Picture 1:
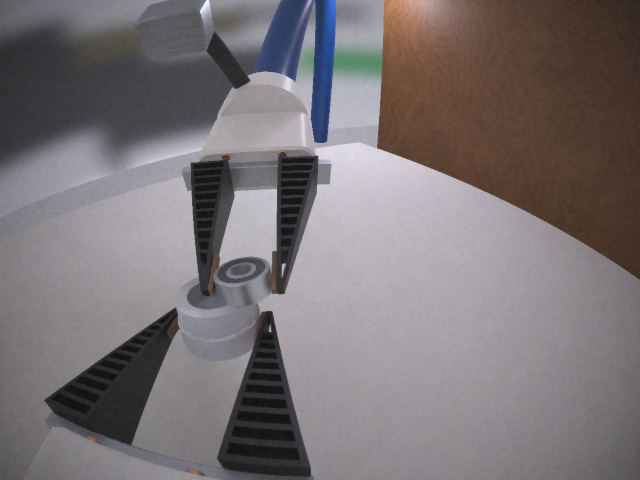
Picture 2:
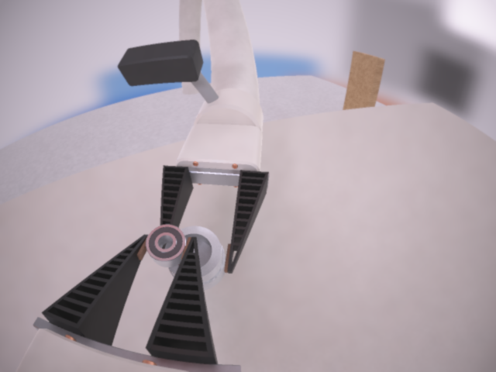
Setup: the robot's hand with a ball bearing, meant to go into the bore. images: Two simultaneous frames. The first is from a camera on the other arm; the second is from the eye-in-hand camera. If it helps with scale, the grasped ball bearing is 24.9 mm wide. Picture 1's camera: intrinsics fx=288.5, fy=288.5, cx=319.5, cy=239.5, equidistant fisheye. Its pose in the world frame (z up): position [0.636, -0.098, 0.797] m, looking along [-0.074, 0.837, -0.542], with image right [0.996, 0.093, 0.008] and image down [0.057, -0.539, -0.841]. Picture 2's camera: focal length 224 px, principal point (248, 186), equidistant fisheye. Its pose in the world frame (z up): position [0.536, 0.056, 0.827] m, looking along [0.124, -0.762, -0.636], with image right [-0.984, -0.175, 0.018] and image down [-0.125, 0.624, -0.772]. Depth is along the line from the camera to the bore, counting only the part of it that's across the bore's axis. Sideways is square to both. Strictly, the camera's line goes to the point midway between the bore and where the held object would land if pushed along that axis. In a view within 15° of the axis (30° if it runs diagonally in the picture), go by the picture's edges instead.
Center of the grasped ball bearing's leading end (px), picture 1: (245, 289)
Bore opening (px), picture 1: (213, 292)
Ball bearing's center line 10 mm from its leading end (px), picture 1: (241, 269)
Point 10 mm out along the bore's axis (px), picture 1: (209, 273)
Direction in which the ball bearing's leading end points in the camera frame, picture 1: [0.09, 0.91, 0.40]
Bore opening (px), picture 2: (192, 251)
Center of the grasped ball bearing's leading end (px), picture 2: (168, 249)
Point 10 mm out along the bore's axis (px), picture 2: (188, 243)
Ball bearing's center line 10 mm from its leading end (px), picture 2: (165, 242)
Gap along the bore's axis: 1 mm
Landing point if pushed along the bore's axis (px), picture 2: (169, 250)
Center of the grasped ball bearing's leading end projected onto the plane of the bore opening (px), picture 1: (246, 292)

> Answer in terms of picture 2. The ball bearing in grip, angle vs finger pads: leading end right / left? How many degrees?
Left, 5.0°

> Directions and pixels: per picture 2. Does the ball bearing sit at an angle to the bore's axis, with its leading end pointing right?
No

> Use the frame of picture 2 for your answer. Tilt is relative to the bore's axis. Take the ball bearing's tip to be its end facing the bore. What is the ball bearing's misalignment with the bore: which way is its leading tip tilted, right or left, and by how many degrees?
Left, 4.1 degrees
